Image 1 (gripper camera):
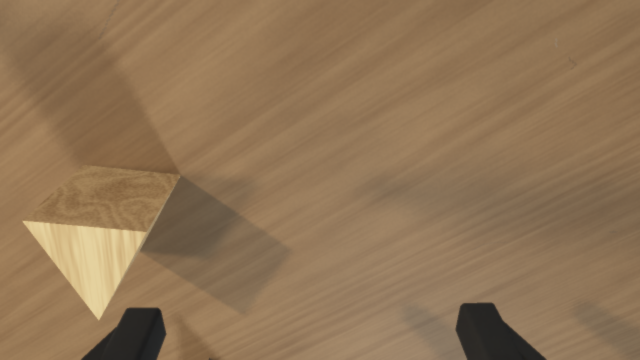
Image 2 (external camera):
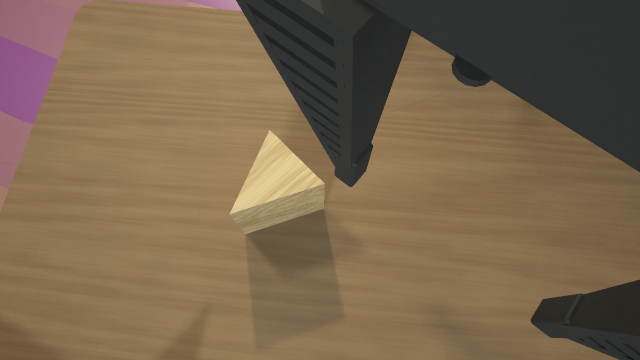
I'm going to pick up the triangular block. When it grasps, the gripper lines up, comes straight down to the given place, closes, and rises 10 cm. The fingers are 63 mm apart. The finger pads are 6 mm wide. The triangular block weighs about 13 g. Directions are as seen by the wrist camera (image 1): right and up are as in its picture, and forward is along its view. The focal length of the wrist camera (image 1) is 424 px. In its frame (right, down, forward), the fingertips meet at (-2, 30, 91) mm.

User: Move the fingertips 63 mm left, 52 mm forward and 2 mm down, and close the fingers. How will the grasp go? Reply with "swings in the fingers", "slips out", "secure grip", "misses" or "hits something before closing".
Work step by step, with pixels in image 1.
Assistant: Open fingertips: (33, 276) and (222, 274)
Their height above the table: 22 mm
Way in: clear.
The fingers overlap it by 14 mm from their tips.
Width at the pads: 8 mm
Once gripped, the pads press on it about 25° from head-on.
Weight: about 13 g
Center of mass: (115, 226), 17 mm horizontally from the middle of where it's gripped
The pads can hold that.
Answer: secure grip

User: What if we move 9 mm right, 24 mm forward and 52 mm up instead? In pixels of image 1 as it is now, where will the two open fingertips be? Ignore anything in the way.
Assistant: (229, 101) and (460, 100)

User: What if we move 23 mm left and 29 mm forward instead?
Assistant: (119, 286) and (343, 283)

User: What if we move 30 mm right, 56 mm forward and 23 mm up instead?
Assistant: (311, 201) and (492, 200)
